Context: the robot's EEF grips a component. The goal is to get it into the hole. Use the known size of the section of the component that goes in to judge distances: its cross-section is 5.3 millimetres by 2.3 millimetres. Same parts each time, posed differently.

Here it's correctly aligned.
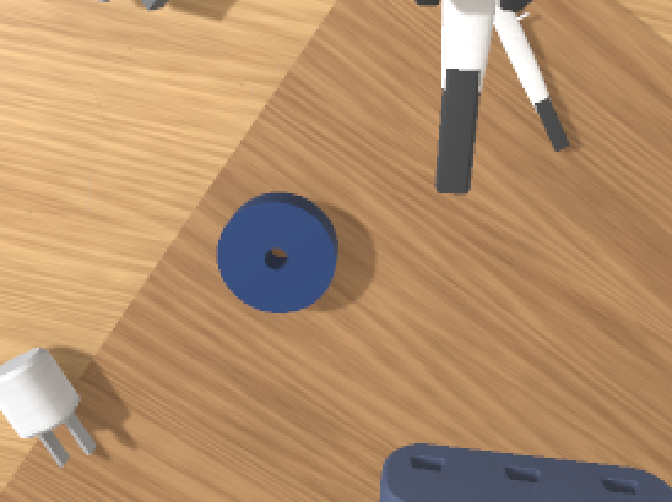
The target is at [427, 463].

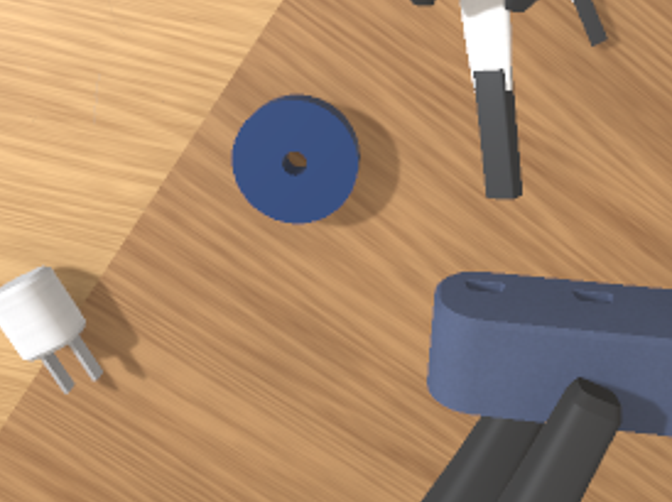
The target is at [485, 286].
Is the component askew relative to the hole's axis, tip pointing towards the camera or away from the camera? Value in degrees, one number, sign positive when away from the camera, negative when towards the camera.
-4

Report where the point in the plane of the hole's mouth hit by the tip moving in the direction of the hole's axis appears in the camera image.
[490, 298]

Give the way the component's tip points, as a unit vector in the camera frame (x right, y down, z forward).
[0.15, 0.93, 0.33]

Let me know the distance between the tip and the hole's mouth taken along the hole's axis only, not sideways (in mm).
17 mm

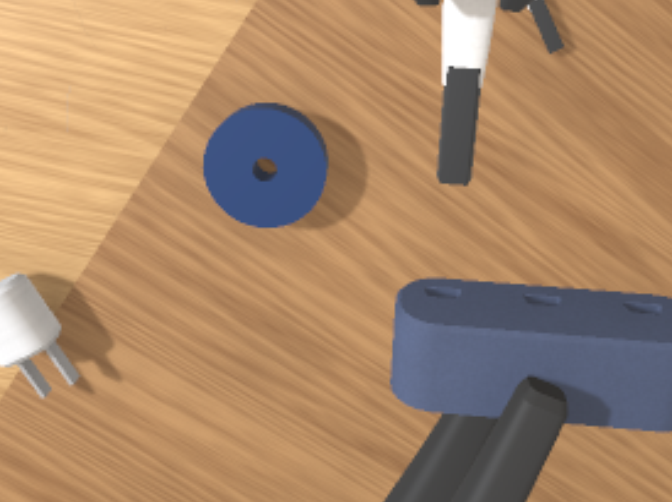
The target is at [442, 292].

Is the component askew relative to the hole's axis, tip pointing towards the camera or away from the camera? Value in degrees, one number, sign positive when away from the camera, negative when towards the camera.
7

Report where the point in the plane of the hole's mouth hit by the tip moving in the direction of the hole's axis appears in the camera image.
[442, 303]

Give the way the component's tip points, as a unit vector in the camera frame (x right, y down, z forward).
[-0.03, 0.84, 0.53]

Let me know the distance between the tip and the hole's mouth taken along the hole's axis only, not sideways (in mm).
22 mm

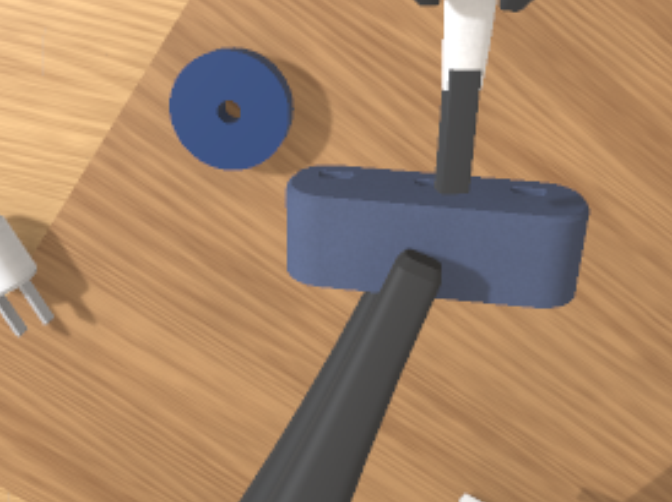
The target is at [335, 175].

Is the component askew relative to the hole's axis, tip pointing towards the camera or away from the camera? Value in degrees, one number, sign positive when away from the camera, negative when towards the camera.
0

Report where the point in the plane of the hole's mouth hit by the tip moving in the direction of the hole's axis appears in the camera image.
[449, 227]

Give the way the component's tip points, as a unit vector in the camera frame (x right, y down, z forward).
[-0.04, 0.90, 0.43]

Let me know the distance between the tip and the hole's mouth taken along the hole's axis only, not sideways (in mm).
6 mm
